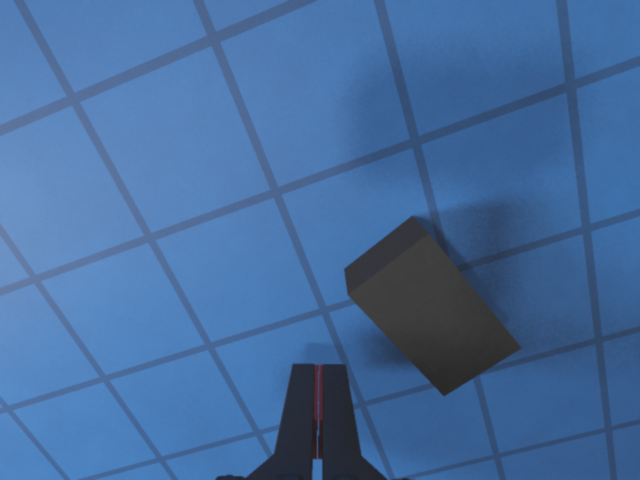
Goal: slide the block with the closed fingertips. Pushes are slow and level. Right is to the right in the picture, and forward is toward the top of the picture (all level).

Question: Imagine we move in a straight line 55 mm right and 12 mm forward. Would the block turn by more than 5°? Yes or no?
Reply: Yes
